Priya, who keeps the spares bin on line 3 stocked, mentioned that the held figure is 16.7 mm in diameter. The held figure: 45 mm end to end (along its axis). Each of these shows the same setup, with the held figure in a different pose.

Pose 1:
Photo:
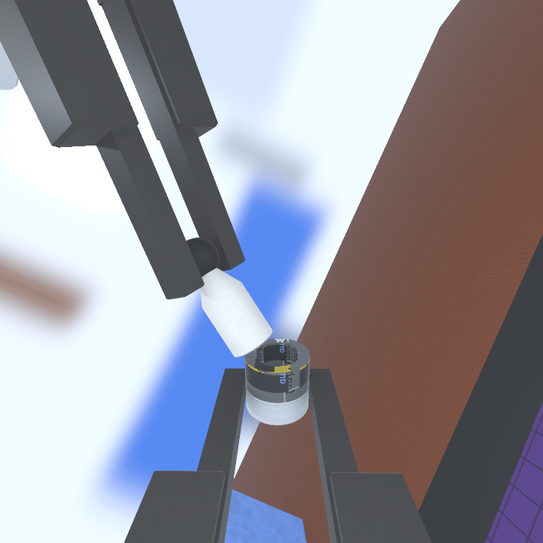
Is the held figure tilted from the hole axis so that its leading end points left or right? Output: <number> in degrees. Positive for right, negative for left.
32

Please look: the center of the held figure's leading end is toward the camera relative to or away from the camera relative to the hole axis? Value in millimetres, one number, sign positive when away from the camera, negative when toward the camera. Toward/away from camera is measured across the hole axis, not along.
-12.1

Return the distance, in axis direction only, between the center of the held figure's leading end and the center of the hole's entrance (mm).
11.4

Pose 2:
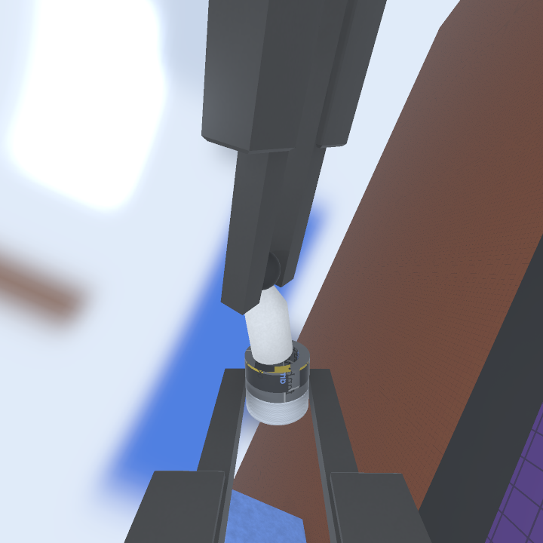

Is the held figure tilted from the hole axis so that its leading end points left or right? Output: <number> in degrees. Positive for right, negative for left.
7

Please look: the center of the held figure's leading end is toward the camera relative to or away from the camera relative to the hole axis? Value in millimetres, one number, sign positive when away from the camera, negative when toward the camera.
-0.9

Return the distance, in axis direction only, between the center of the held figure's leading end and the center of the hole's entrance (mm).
1.7

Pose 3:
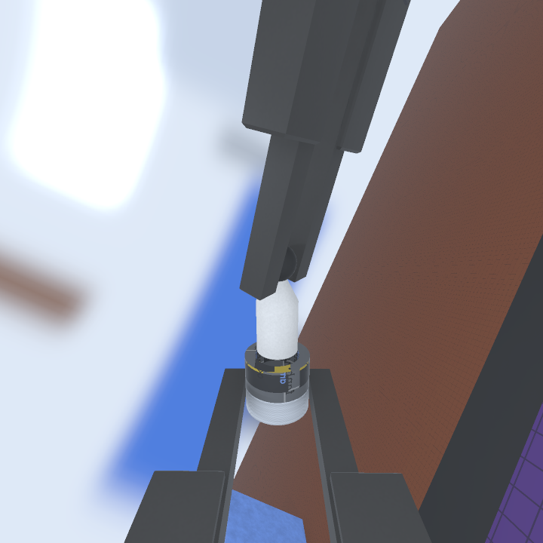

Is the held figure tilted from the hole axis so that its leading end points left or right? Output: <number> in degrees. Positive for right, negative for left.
0

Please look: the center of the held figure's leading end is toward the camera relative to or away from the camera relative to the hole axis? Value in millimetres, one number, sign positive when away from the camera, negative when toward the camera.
0.0

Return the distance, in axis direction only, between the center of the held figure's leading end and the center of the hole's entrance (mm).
2.0

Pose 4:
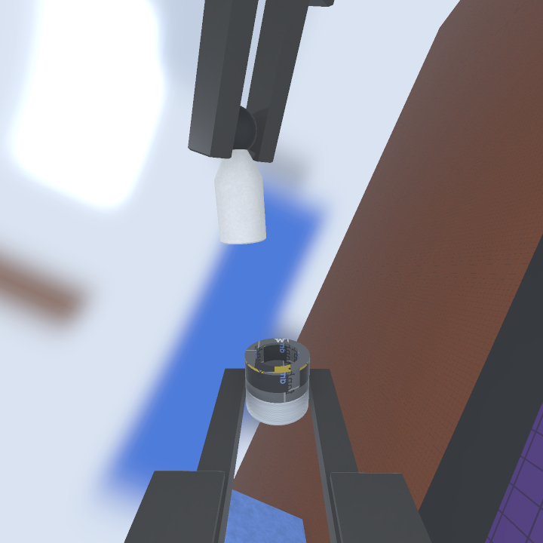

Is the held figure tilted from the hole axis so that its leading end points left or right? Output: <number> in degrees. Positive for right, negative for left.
3

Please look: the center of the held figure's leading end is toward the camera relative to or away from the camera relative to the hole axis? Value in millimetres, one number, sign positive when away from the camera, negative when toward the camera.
-1.9

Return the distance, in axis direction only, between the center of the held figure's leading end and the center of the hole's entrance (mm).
47.9

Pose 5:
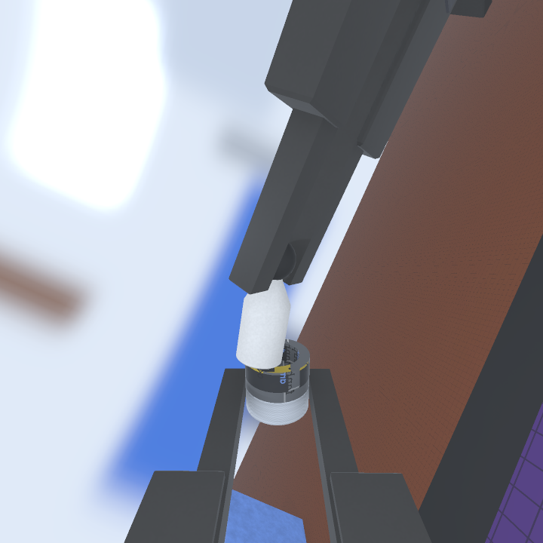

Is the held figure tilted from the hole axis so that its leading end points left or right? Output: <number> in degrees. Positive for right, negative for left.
-9

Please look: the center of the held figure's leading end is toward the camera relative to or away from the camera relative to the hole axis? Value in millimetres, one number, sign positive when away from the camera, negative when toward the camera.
-13.7

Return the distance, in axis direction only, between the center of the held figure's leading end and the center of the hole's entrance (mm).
6.5

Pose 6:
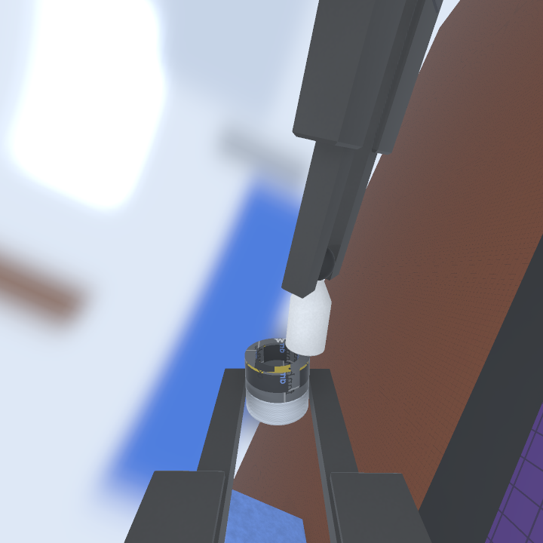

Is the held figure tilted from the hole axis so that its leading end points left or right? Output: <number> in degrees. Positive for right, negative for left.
-5

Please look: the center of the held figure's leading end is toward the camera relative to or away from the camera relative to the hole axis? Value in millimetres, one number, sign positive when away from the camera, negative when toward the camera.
5.1

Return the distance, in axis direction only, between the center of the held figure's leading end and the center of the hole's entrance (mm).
0.9

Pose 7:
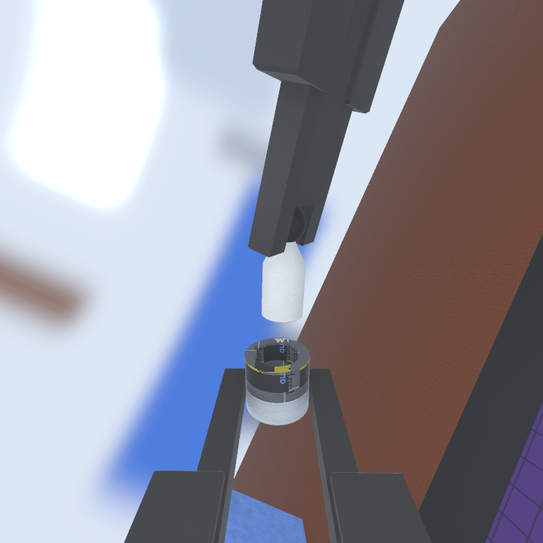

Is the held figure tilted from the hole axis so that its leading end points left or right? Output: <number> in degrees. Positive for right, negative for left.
-2

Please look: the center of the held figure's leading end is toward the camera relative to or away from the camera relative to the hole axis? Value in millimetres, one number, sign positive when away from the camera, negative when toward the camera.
3.0

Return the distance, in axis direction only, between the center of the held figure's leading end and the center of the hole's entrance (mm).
16.3

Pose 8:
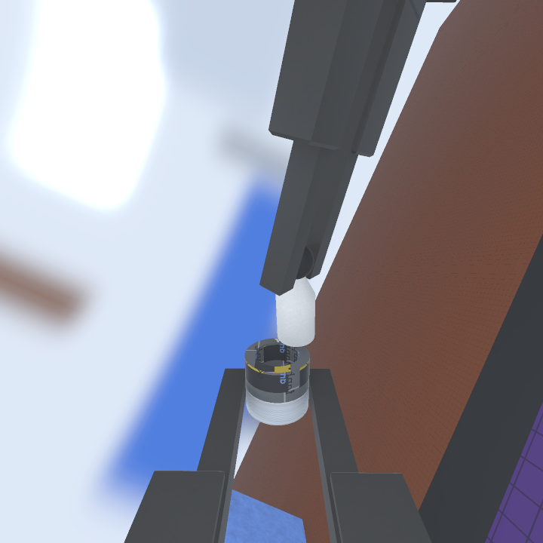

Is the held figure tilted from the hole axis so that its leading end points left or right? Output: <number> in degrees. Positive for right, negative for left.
2

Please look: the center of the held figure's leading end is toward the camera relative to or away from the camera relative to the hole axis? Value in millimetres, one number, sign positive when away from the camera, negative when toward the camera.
13.2

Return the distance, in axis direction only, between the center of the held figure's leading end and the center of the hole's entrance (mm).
1.6
